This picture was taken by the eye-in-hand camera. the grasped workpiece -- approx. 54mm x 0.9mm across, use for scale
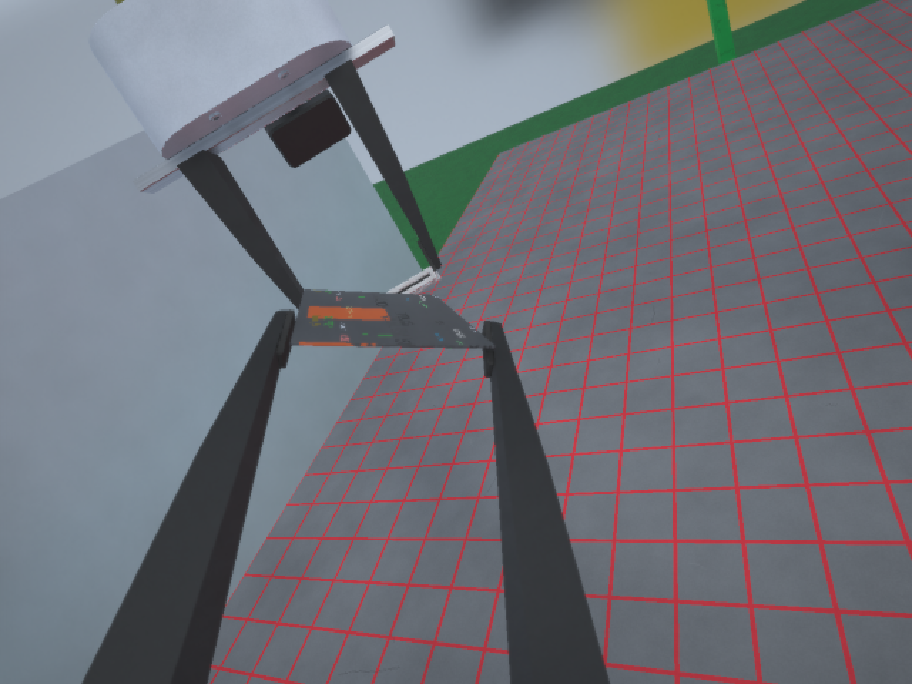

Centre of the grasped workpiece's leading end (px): [371, 293]
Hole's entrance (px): [377, 305]
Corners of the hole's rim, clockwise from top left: [326, 334], [427, 274], [428, 277], [328, 336]
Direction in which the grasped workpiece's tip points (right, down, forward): [-0.23, -0.25, 0.94]
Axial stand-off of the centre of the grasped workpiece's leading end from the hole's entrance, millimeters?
Unclear when looking along the axis: about 8 to 32 mm. A look from the side would settle it.
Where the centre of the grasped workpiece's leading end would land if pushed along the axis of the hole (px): [375, 292]
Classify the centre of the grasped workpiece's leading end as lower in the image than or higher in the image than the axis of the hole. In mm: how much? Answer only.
6.0 mm higher
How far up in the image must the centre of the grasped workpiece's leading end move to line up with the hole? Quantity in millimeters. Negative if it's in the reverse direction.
-6.0
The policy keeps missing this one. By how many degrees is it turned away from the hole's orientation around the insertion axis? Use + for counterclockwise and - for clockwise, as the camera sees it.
-34°
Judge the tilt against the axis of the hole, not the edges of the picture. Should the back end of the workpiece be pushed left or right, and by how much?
Left, 12°
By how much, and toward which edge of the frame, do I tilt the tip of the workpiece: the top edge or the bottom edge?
8° toward the bottom edge
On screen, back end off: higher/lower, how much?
Lower, 8°
